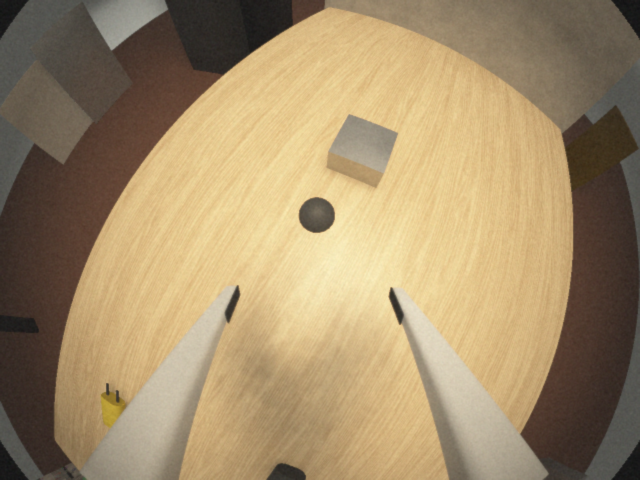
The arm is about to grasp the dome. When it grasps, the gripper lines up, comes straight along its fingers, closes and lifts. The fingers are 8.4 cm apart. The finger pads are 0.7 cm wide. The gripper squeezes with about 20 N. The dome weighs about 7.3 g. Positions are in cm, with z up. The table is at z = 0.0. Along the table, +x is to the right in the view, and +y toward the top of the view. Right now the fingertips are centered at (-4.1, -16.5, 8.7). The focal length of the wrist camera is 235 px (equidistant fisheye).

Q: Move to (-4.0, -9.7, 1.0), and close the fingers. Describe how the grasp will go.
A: It slips out of the fingers as they lift.

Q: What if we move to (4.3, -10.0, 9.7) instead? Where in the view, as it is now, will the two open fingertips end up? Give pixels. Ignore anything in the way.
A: (386, 178) and (491, 190)

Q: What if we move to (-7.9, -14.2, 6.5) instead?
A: (201, 256) and (320, 259)

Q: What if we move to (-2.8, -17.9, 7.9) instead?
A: (264, 316) and (406, 314)

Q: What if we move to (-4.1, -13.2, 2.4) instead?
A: (264, 255) and (364, 256)

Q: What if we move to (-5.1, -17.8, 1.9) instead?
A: (252, 309) and (352, 311)

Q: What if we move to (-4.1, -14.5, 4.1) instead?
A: (259, 267) and (369, 268)

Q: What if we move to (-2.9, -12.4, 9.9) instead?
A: (259, 213) and (410, 216)

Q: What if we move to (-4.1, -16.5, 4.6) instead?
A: (256, 292) and (372, 294)
